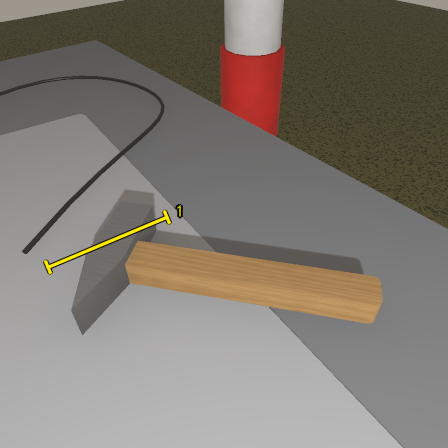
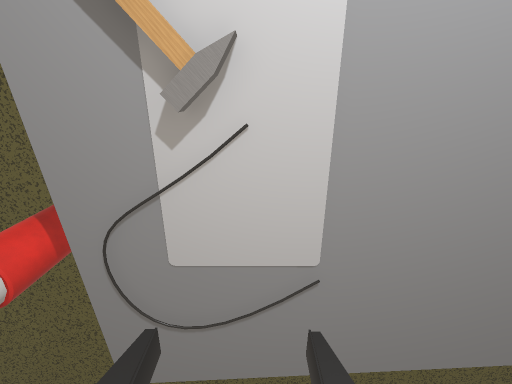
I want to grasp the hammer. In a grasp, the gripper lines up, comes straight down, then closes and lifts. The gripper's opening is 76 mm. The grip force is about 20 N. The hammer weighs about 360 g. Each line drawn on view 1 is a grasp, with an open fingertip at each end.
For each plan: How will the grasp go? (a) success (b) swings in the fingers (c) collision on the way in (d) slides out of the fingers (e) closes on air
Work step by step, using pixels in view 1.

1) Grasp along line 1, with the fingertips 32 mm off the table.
Open fingertips: (48, 267) and (166, 217)
Way in: clear.
Between the pads: nothing. They close 8 mm short of it.
Answer: e
